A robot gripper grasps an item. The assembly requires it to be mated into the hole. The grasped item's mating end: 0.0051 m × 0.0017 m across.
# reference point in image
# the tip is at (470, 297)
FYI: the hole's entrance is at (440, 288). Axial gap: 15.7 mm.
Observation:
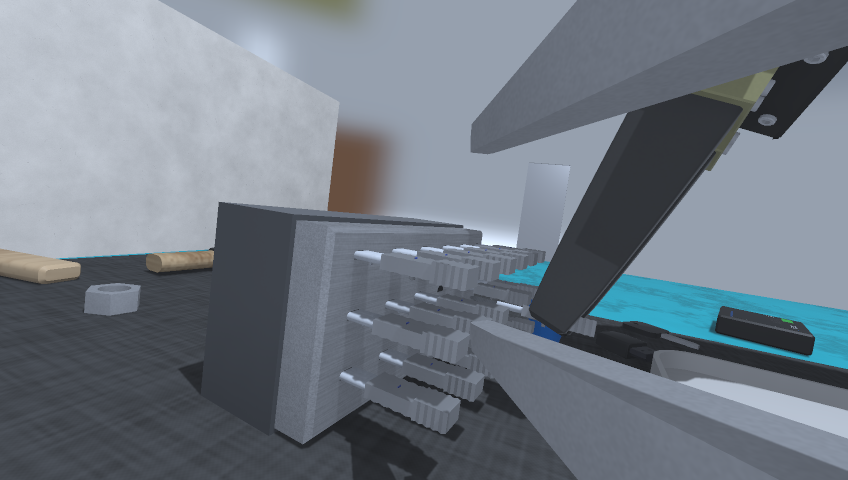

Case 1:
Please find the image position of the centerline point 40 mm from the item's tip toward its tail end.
(579, 325)

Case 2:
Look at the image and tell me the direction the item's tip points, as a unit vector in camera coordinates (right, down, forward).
[-0.87, -0.16, 0.47]

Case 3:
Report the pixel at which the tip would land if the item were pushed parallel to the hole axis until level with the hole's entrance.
(435, 288)

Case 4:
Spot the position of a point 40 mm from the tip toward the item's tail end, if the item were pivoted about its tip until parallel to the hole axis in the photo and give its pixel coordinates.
(579, 323)

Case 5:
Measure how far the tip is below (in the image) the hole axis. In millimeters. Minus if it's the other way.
0.6

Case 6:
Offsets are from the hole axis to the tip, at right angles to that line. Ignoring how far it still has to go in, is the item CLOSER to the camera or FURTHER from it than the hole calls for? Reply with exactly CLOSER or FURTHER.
CLOSER

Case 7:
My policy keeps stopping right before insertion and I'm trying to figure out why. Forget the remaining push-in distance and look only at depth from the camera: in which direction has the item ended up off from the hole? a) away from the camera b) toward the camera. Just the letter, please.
b

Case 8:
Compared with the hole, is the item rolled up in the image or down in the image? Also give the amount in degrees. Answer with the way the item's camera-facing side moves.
Hard to tell from this view: probably between 38° up and 2° up. A closer look or another angle would help.
